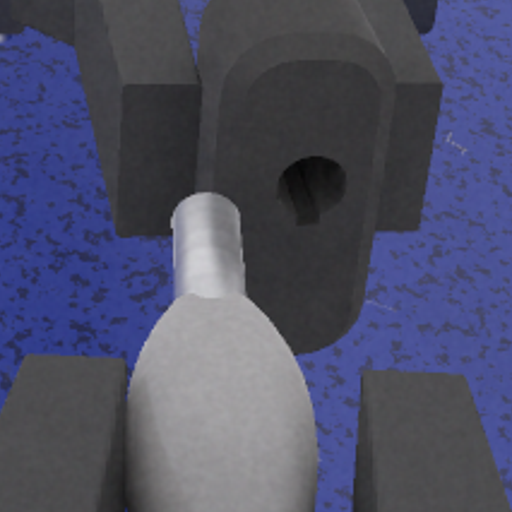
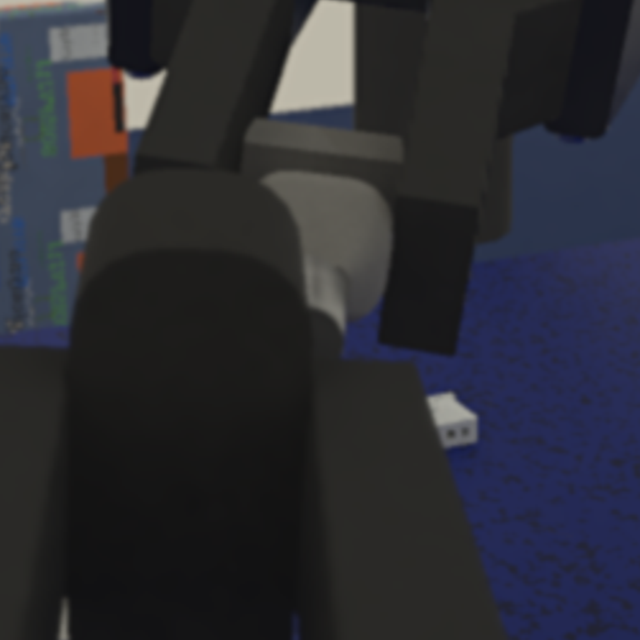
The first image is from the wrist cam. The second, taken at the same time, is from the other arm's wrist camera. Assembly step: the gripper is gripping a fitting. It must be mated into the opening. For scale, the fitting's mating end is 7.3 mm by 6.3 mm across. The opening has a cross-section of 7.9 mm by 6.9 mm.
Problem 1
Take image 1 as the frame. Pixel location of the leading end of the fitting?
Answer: [205, 216]
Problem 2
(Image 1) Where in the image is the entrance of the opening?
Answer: [311, 186]
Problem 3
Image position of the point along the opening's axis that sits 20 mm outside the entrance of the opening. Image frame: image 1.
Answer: [359, 315]
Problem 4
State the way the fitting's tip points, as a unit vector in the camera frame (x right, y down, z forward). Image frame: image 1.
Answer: [-0.03, -0.62, 0.78]
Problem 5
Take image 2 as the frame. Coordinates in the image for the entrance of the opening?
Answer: [178, 340]
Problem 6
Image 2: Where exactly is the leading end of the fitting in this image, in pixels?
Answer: [307, 340]
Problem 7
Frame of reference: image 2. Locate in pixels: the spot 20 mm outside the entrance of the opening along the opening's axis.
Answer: [182, 237]
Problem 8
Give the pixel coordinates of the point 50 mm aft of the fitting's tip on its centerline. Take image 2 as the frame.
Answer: [318, 188]
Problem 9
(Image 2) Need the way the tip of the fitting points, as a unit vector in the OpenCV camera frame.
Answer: [-0.11, 0.19, -0.98]
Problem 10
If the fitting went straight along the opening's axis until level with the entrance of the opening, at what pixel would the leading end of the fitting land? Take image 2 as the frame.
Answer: [309, 358]
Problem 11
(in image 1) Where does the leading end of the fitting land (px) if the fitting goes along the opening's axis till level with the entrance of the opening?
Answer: [201, 199]
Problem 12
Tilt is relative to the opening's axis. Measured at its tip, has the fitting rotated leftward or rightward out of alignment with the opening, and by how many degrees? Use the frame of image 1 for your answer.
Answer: Rightward, 8°
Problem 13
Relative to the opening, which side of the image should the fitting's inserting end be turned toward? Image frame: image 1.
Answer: Left
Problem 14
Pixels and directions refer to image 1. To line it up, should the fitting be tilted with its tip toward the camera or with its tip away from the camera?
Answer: Tilt it 6° with its tip away from the camera.
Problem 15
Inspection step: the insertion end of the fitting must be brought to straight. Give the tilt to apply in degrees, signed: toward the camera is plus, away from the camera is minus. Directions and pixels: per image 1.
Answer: -6°
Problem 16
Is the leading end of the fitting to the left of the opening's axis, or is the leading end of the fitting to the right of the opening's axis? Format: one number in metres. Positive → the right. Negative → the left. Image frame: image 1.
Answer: -0.010
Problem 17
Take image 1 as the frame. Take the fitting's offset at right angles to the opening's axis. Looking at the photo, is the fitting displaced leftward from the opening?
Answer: Yes
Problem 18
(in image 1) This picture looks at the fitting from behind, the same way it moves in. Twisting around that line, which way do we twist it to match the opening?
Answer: Clockwise.
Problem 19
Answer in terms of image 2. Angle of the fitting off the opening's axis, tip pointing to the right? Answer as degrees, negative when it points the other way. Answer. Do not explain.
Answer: -5
